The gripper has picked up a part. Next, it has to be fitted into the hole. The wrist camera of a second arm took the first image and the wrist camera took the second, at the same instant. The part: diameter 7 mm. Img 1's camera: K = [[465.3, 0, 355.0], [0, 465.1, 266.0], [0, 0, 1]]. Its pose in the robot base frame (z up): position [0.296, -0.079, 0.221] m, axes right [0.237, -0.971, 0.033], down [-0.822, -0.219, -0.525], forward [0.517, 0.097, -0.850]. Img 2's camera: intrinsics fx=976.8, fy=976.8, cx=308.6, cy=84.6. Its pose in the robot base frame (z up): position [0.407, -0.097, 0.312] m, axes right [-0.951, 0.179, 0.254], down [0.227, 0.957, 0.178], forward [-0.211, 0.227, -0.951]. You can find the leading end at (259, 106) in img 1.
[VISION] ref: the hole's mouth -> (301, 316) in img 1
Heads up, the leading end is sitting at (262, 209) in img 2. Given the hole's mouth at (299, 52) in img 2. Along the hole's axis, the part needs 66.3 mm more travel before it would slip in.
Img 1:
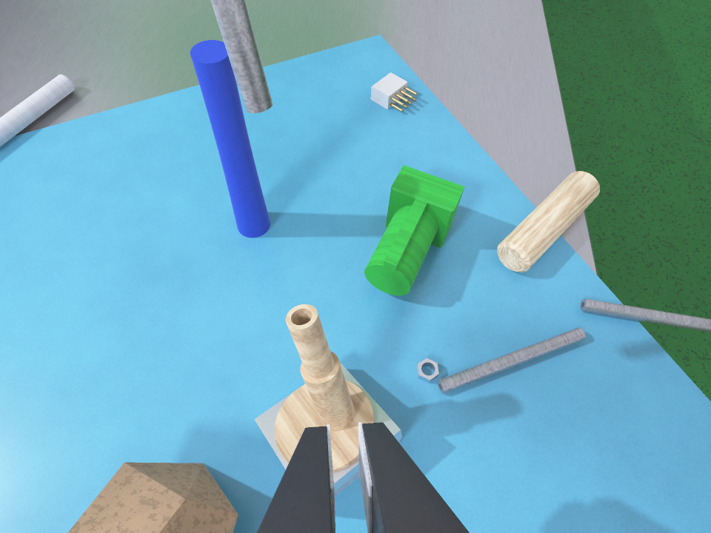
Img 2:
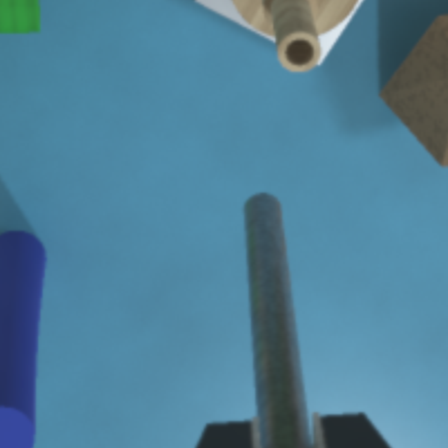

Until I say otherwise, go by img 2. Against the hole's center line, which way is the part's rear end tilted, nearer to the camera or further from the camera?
nearer

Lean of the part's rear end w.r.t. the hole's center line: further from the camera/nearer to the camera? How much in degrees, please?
nearer, 2°

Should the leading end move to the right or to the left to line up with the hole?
right

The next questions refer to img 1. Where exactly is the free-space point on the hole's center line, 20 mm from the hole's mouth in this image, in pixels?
(285, 273)

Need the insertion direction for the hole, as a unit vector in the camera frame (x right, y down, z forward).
[0.16, 0.72, 0.68]

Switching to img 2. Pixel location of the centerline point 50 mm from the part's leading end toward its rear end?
(281, 404)

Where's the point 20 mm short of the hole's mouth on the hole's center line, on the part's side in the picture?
(307, 89)

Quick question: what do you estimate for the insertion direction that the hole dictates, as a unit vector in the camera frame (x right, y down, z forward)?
[-0.09, -0.45, 0.89]

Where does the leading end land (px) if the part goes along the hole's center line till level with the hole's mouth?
(248, 57)

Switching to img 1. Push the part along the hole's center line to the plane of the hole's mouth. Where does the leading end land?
(316, 288)
